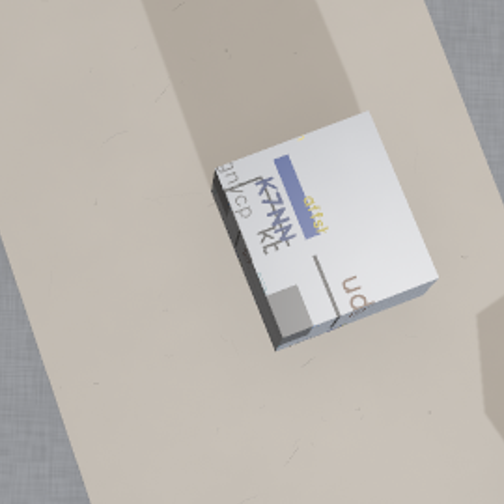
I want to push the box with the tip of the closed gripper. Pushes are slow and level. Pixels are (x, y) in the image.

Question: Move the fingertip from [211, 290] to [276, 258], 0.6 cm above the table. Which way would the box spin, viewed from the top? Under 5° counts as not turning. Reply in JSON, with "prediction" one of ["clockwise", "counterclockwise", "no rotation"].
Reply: {"prediction": "no rotation"}
